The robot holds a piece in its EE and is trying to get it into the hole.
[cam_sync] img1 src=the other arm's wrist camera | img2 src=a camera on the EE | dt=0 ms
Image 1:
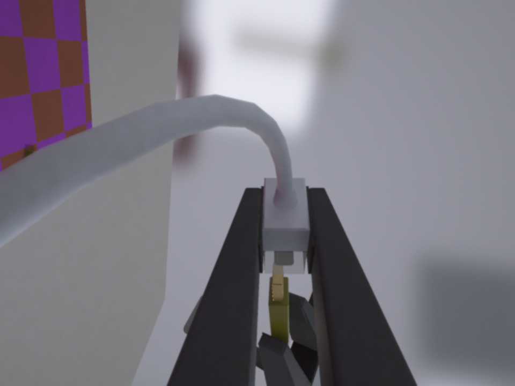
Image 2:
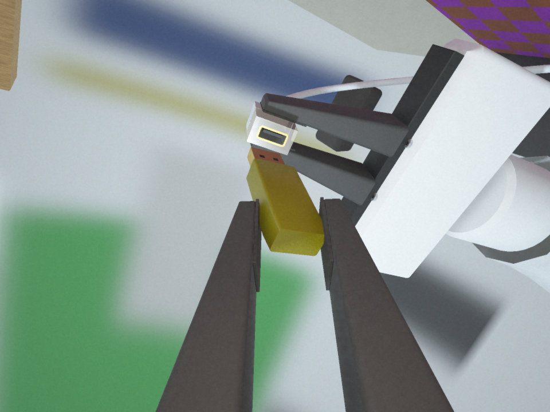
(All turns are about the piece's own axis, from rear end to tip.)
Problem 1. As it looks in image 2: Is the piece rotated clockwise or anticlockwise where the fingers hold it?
Clockwise
